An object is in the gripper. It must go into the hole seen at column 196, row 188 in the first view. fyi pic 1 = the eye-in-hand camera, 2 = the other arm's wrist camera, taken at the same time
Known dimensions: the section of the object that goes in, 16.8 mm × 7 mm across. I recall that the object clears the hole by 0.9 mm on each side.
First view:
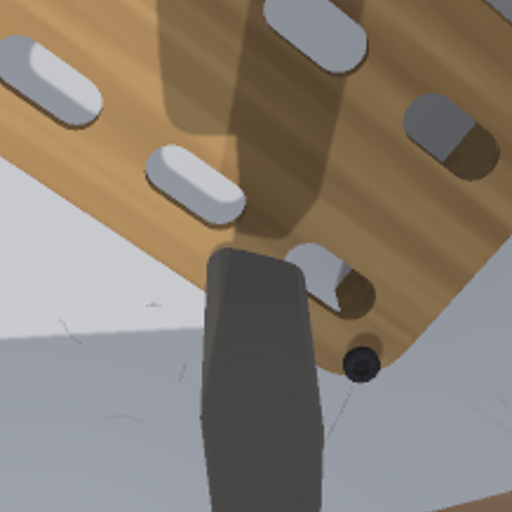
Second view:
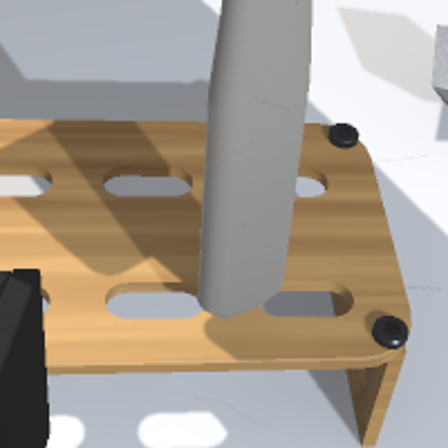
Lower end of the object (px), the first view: (255, 265)
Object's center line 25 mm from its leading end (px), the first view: (258, 330)
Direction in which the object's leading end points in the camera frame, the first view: [-0.04, -0.53, 0.85]
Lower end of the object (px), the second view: (239, 303)
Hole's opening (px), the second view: (155, 300)
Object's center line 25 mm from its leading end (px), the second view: (247, 211)
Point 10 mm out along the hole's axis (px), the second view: (158, 265)
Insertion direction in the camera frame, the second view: [-0.11, 0.70, 0.70]
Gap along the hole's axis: 3 mm
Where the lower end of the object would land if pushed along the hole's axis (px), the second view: (237, 315)
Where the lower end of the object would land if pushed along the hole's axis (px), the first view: (254, 256)
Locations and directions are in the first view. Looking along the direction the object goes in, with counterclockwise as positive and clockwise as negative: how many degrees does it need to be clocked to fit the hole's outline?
-22.6°
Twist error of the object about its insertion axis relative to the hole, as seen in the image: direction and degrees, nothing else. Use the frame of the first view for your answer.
counterclockwise 22.6°
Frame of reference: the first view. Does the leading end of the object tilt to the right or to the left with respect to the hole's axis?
Right
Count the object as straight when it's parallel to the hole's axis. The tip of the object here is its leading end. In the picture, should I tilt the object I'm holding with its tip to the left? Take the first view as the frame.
Yes
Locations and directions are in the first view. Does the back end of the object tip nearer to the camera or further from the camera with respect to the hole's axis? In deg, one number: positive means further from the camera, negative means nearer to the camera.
-1.2
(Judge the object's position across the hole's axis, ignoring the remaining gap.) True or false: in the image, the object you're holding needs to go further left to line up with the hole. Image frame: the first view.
True
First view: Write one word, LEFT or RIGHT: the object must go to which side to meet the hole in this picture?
LEFT
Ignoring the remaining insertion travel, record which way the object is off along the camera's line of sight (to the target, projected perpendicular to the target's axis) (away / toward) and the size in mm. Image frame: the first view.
Away, 13 mm
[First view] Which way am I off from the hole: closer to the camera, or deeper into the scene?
Deeper into the scene.
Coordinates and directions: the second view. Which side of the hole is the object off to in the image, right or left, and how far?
Right, 16 mm
